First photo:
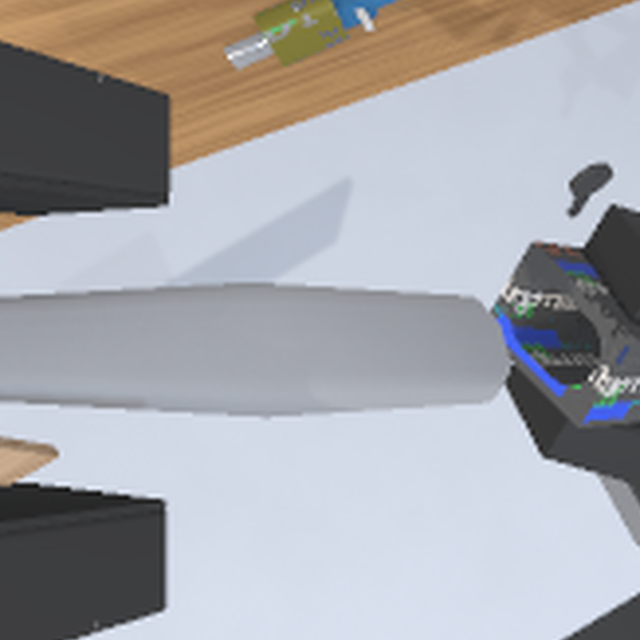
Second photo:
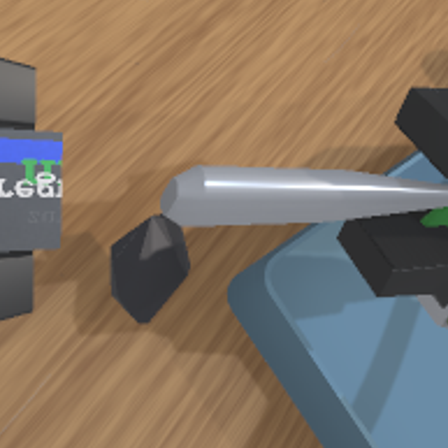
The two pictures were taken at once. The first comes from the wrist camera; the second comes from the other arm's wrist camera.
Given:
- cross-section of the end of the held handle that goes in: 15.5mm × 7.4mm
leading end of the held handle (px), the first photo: [494, 349]
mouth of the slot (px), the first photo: [554, 333]
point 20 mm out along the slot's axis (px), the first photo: [467, 331]
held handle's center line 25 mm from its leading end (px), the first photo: [353, 349]
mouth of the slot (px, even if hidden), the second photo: [42, 189]
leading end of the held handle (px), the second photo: [168, 196]
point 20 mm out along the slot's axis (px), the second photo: [157, 189]
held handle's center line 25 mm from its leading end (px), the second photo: [284, 196]
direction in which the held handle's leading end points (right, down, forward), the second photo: [-0.78, -0.01, -0.63]
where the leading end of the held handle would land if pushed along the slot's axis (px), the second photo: [50, 196]
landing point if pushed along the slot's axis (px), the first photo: [580, 349]
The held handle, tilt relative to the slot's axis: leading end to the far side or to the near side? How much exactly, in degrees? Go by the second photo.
0°
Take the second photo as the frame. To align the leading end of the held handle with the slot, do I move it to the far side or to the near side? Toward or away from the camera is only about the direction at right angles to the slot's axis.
far side
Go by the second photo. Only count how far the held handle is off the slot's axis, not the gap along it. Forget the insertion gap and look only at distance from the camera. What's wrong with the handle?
Too close to the camera.
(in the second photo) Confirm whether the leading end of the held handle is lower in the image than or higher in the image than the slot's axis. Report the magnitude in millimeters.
1 mm lower
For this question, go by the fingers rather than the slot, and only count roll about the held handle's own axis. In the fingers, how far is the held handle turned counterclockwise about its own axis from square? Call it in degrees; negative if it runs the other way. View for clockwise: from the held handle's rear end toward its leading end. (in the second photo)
20
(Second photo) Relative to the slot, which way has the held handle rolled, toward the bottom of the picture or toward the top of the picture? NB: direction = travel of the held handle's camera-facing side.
up
